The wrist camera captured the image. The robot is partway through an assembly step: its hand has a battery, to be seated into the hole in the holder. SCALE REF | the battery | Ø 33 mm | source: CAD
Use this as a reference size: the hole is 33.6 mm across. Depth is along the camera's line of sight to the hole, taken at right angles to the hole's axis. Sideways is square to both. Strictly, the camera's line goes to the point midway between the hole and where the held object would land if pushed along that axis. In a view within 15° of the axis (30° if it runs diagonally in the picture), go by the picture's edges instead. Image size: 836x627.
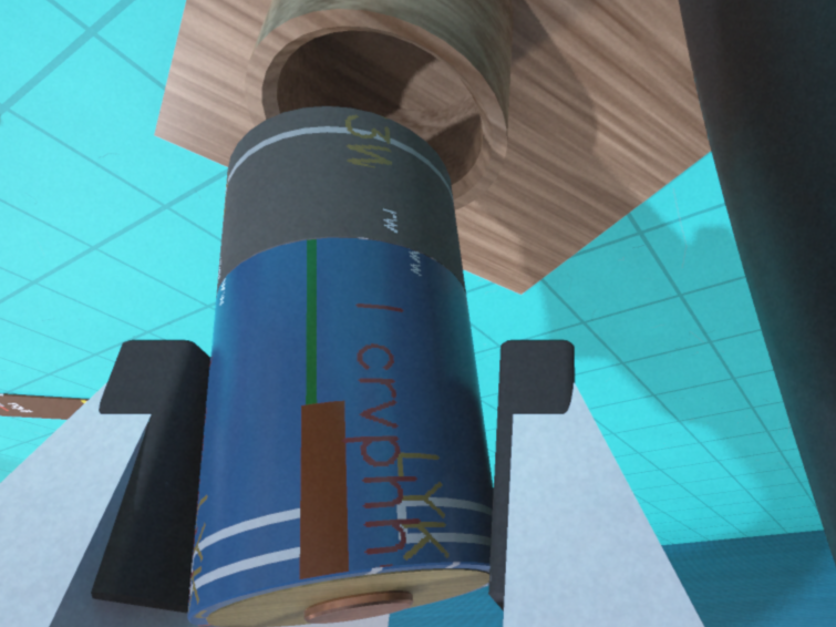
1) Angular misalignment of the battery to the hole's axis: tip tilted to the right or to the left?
Left
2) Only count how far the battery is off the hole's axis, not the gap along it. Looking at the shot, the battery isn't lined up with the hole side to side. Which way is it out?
Left
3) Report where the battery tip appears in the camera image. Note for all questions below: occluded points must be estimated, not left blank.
[346, 193]
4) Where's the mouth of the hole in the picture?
[382, 133]
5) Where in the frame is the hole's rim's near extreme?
[401, 47]
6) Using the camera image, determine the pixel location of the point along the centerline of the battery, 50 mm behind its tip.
[356, 504]
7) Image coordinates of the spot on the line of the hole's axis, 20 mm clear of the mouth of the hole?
[364, 225]
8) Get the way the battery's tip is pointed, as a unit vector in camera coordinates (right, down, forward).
[-0.18, -0.88, 0.44]
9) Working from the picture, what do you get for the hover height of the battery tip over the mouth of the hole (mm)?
13.6 mm
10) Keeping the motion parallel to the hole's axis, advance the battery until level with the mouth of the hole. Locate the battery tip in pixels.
[359, 132]
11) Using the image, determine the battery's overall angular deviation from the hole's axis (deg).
10.4 deg
